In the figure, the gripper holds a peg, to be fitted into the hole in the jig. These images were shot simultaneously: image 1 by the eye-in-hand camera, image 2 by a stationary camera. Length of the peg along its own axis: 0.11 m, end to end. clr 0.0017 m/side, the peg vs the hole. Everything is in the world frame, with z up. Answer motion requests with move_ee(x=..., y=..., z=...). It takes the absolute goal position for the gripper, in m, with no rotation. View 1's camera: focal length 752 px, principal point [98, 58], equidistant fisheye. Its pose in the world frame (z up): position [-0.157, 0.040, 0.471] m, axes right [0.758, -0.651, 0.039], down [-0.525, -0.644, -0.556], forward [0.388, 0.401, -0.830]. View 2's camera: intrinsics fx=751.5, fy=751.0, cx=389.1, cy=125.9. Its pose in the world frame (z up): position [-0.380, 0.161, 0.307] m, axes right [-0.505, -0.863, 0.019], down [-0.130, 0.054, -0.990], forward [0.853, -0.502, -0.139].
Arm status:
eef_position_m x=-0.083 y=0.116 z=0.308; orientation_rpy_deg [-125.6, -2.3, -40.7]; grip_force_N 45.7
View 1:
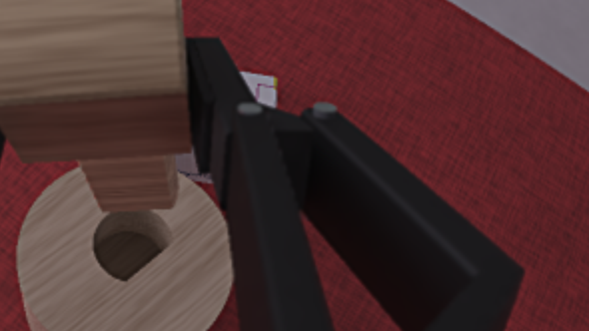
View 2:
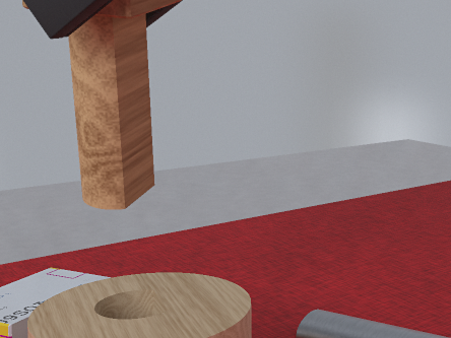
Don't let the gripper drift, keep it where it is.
move_ee(x=-0.083, y=0.116, z=0.308)
